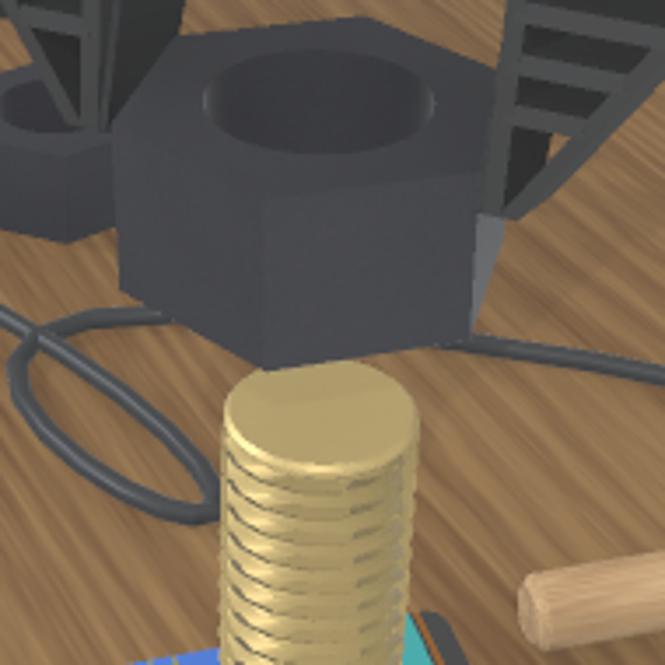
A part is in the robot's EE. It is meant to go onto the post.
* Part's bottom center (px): (316, 265)
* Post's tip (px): (321, 408)
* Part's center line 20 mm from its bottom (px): (318, 103)
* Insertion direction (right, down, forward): [-0.05, 0.83, 0.55]
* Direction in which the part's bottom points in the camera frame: [-0.03, 0.84, 0.55]
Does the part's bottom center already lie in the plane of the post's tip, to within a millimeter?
No
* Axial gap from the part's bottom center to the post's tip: 21.7 mm
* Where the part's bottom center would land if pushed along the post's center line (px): (311, 422)
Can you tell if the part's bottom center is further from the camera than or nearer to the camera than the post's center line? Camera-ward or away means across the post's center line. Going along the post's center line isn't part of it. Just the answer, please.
Nearer
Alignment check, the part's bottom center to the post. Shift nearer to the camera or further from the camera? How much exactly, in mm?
Further, 2.8 mm
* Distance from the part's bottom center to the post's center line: 3.0 mm
